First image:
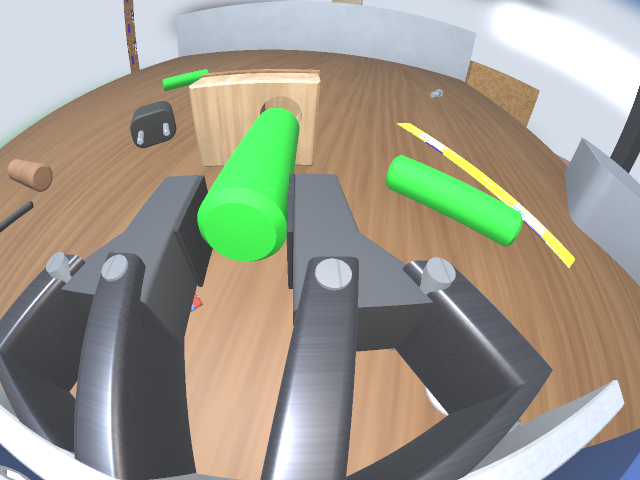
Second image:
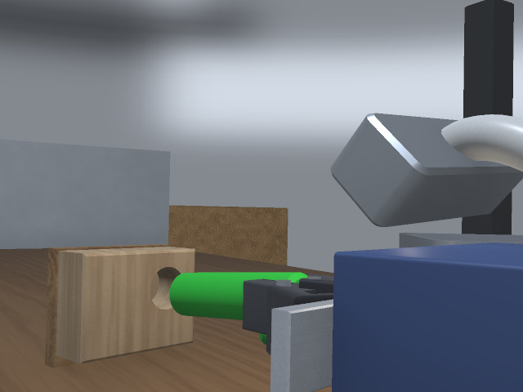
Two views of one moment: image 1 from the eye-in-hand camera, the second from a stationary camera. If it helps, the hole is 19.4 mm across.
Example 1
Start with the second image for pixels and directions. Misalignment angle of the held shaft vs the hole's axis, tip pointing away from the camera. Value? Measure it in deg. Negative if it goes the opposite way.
+3
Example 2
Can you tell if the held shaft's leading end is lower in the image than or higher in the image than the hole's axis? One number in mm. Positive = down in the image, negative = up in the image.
+1
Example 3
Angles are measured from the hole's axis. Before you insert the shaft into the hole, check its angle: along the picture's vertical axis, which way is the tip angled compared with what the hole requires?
Down
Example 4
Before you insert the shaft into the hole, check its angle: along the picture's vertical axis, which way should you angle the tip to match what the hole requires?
Up
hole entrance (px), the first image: (280, 116)
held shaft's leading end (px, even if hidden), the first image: (277, 128)
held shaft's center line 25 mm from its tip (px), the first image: (269, 149)
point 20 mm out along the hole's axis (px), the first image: (277, 132)
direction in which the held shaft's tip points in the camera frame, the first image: [-0.03, -0.65, 0.76]
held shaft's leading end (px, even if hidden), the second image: (184, 293)
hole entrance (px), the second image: (167, 288)
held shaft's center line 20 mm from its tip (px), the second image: (213, 295)
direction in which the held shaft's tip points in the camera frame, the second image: [-0.70, 0.09, 0.71]
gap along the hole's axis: 12 mm
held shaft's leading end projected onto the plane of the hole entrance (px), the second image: (166, 291)
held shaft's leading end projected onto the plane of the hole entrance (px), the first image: (279, 118)
